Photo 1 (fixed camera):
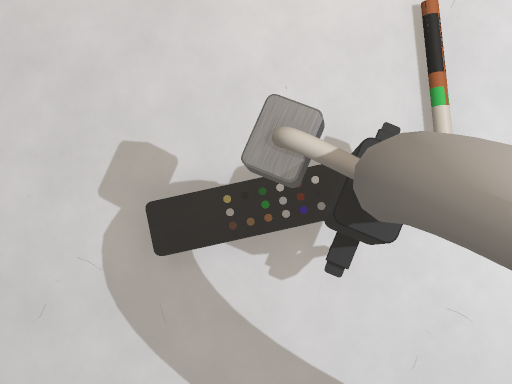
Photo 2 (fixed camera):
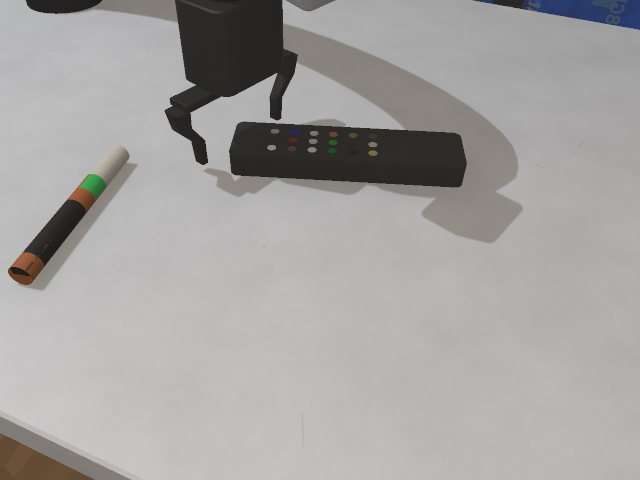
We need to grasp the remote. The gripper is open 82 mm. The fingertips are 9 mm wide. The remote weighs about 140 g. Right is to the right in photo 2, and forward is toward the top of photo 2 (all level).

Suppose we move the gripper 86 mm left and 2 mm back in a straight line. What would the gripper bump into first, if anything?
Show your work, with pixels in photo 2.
Path of the gripper's tip: [240, 138] to [137, 137]
Height above the table: 8 mm to 8 mm
After 58 mm, a finger hits the marker at [123, 160].
Answer: The marker
